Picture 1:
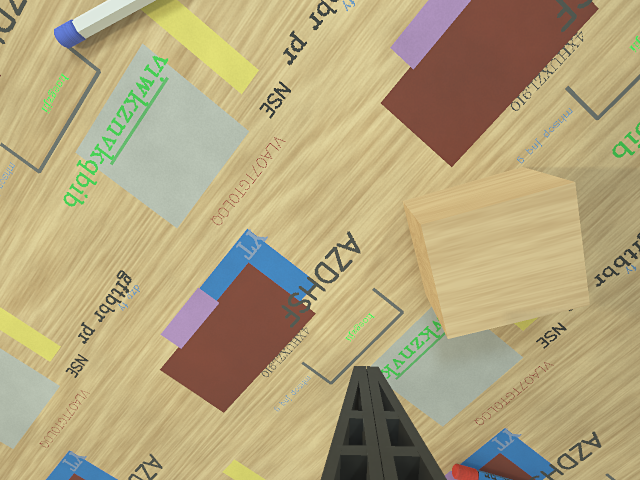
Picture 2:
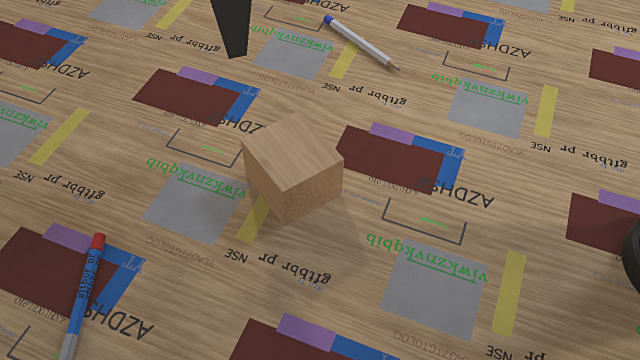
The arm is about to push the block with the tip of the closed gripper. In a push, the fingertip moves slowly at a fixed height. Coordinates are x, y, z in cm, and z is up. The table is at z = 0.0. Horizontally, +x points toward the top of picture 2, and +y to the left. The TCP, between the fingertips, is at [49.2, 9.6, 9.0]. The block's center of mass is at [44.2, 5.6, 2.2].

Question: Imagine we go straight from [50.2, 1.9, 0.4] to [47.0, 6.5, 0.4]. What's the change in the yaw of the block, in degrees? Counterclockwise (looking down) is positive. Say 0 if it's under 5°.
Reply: 34

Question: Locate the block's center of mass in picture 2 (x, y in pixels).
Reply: [292, 167]
